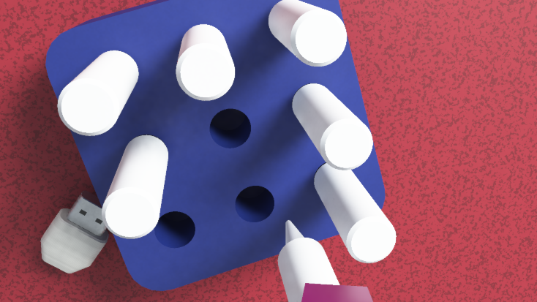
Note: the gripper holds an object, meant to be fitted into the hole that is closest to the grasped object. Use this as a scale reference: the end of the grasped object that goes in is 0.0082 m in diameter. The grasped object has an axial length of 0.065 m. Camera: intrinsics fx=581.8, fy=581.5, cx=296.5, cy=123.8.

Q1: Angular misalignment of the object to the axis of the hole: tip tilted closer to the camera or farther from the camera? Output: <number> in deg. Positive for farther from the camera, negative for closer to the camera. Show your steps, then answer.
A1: If it were straight, the object would be seen about 26° from end-on
It's seen about 28° from end-on
Its back end leans 28 - 26 = 2° farther from the camera, so its tip points closer to the camera
Final answer: -2
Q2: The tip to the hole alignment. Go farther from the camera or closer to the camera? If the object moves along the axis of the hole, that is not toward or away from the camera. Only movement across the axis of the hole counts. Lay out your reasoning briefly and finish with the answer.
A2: Tip at [288, 222], hole at [254, 204]
Gap along the axis ≈ 13.2 mm
Pushed straight in, it lands at [282, 205]
Its miss has a component of 9.3 px farther from the camera
Scale that way ≈ 2.87 px/mm
Offset = 9.3 / 2.87 = 3.2 mm
Final answer: Closer
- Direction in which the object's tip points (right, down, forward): [-0.18, -0.29, 0.94]
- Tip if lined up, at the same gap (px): [258, 221]
